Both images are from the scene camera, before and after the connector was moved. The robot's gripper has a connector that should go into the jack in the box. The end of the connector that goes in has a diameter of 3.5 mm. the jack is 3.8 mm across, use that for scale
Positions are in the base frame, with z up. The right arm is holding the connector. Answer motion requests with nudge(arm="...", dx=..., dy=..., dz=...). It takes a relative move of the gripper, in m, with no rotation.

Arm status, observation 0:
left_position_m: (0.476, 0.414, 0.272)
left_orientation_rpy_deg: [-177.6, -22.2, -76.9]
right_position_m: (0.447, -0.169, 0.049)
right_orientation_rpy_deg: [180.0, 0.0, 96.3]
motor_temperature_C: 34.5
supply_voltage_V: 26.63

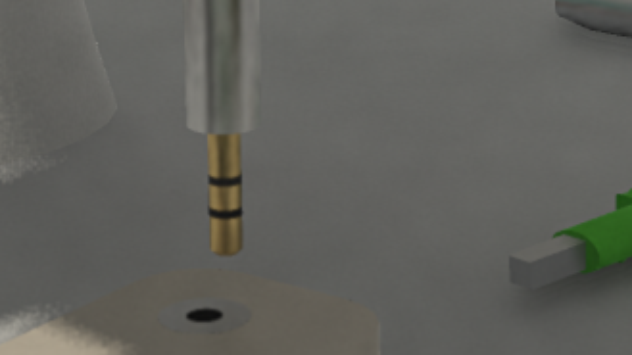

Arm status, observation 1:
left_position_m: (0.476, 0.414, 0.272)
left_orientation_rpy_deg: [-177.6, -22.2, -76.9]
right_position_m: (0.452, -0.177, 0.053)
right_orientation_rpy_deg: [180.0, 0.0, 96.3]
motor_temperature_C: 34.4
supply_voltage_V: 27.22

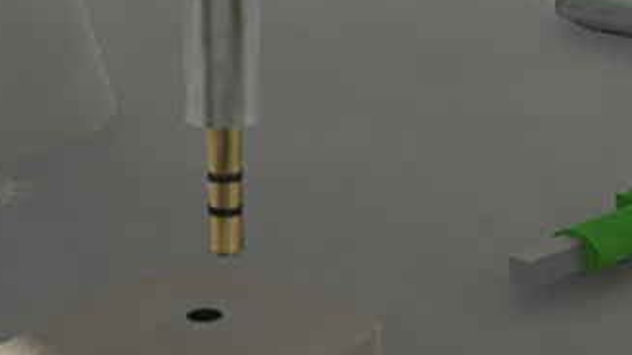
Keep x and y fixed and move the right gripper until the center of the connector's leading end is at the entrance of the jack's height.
nudge(arm="right", dx=0.000, dy=0.000, dz=-0.007)
